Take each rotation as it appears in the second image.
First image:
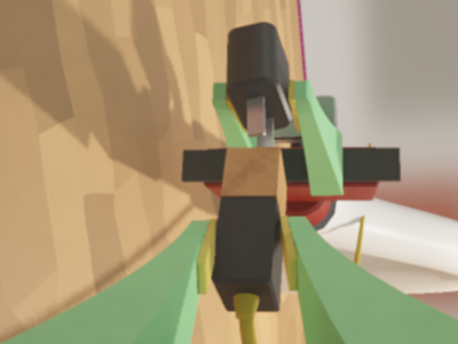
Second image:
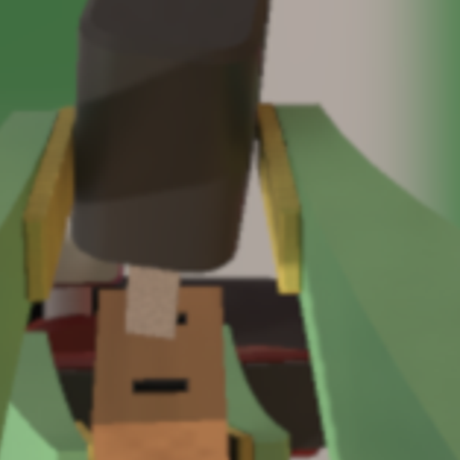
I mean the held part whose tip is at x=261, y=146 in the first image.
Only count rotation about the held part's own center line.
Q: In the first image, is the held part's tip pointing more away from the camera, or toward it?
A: Toward
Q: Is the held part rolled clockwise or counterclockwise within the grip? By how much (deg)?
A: 9° clockwise
